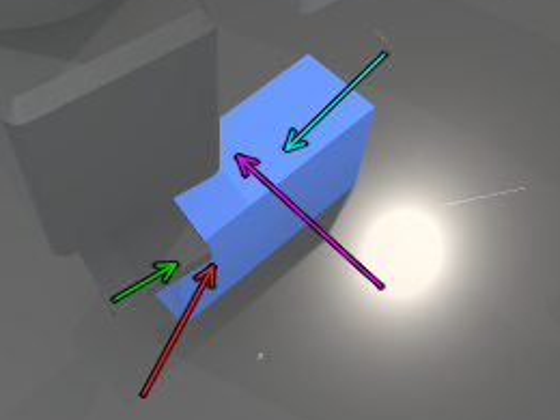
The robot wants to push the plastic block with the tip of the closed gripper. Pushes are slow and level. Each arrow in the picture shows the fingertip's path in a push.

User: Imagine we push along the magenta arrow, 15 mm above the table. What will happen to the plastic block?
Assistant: It slides, and turns counterclockwise by about 45° (seen from above).
